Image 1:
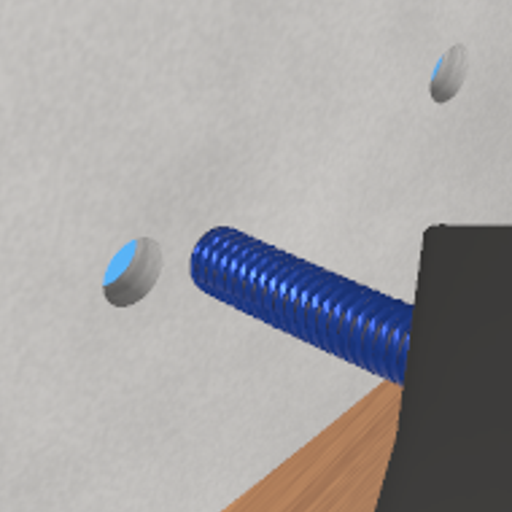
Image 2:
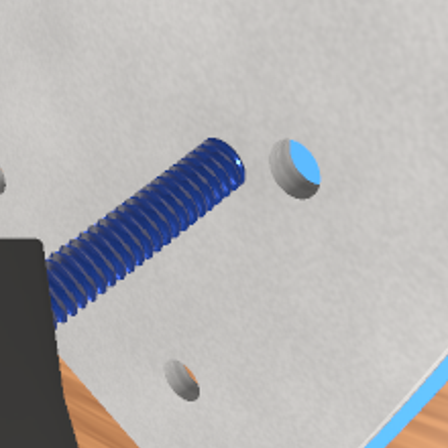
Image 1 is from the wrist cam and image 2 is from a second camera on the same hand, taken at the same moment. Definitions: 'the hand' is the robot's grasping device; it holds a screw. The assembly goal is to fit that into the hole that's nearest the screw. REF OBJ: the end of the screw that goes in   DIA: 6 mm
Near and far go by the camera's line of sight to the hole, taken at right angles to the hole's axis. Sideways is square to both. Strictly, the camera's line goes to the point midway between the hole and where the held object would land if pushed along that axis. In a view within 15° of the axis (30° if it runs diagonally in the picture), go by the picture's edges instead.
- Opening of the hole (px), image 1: (133, 272)
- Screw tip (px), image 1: (215, 258)
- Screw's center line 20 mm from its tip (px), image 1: (396, 341)
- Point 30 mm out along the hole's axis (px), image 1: (422, 463)
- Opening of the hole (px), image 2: (294, 169)
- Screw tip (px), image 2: (225, 161)
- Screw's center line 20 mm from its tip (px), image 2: (69, 279)
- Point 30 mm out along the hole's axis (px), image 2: (58, 315)
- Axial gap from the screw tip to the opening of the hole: 4.4 mm
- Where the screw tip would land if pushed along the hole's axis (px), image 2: (254, 143)
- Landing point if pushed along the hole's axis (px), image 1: (179, 234)
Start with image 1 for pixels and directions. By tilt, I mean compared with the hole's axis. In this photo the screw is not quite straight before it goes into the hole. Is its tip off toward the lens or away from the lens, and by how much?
Away from the lens, 10.6°
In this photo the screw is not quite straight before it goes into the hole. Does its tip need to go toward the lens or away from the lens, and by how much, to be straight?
Toward the lens, 10.6°
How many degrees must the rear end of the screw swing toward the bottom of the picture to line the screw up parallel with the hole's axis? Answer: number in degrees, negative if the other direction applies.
+5.2
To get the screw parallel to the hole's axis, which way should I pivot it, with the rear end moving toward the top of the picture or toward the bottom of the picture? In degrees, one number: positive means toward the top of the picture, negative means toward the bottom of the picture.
-5.2
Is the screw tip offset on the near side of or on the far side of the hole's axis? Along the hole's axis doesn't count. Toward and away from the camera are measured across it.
Far side
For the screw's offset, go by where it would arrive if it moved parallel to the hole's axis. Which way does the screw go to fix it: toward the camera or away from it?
Toward the camera, 2.3 mm.
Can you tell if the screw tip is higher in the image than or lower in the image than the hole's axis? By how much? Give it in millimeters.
Higher, 4.8 mm
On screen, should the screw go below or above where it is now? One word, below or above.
below
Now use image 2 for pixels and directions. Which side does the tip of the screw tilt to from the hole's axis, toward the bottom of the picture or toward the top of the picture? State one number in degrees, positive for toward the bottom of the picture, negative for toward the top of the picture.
-6.4
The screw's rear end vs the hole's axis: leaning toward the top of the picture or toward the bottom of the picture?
Down
